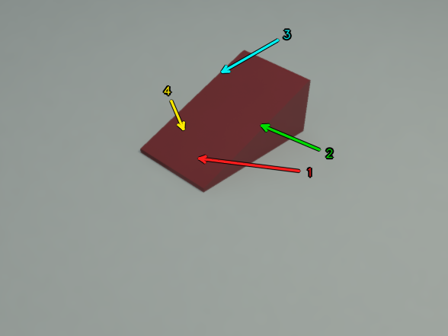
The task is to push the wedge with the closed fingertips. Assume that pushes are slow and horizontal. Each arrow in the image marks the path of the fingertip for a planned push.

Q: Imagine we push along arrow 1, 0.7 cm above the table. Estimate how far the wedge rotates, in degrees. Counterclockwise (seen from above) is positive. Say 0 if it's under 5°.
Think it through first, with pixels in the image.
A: The push goes from (299, 171) to (199, 158).
In the image, it goes mostly left.
The center of mass is at (239, 116). Projected to the push's height, it's at (238, 124).
The push's line passes below the center of mass.
Pushing left, below the center of mass, turns it clockwise.
Answer: -31
